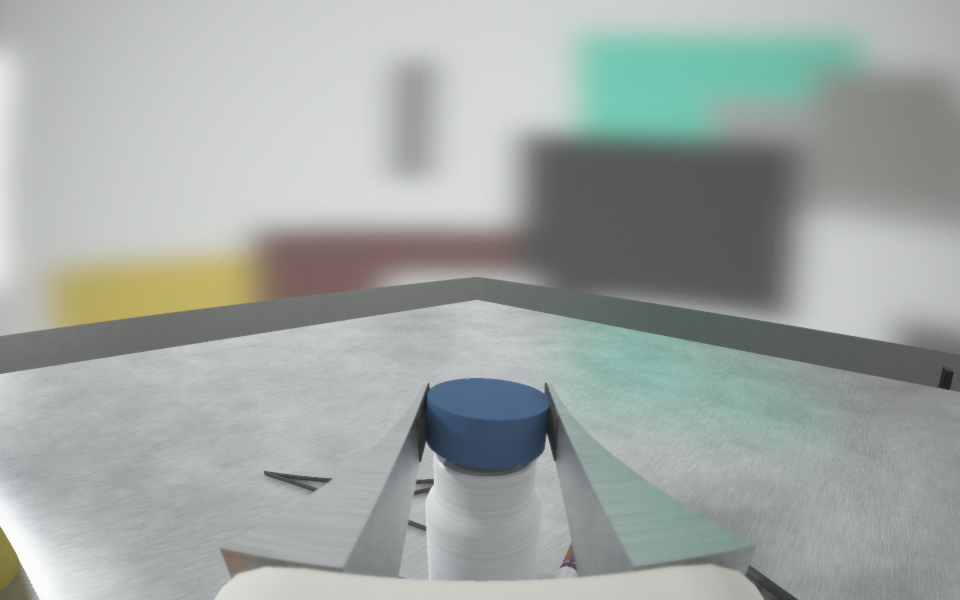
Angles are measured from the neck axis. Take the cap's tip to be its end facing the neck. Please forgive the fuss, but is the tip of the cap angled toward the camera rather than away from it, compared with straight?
Yes
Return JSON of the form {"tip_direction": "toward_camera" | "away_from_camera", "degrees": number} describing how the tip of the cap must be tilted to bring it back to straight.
{"tip_direction": "away_from_camera", "degrees": 2}
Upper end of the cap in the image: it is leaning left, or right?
right
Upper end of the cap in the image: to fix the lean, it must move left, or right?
left
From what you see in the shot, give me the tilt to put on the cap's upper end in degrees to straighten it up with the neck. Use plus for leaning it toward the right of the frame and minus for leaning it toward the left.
-3°
